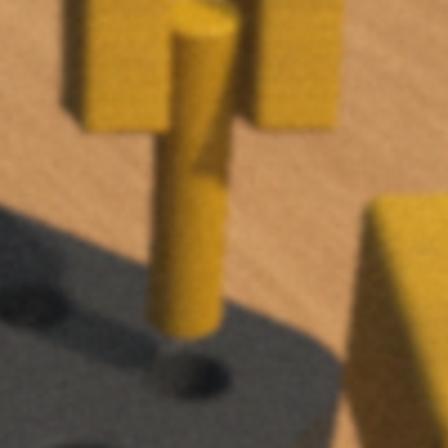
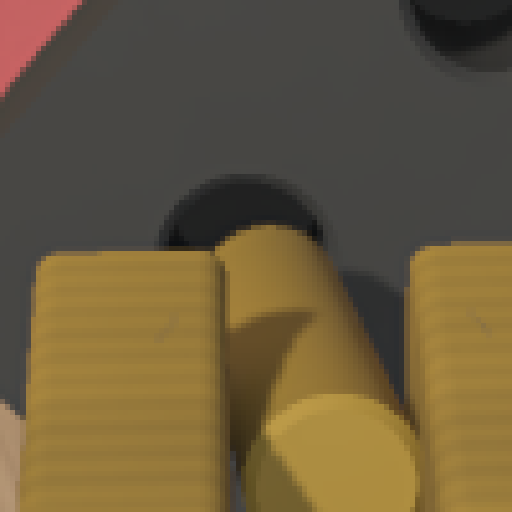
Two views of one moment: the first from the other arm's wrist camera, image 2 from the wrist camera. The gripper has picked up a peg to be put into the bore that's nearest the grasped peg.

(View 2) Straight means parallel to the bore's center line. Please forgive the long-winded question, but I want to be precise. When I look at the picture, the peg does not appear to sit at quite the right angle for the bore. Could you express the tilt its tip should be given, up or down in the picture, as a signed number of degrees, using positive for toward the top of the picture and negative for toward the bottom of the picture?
+2°

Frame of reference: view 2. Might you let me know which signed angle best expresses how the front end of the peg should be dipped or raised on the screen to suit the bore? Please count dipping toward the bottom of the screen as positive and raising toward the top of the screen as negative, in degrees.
-2°

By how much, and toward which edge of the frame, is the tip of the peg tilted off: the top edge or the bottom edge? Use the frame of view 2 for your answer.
2° toward the bottom edge

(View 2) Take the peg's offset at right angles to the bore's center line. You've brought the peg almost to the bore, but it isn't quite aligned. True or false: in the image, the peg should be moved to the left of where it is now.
True

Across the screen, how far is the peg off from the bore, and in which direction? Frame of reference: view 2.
1 mm to the right

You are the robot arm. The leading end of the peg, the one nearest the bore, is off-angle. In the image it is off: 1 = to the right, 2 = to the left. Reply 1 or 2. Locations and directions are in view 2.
2

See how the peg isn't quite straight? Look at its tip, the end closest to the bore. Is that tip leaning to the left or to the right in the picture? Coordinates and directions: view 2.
Left
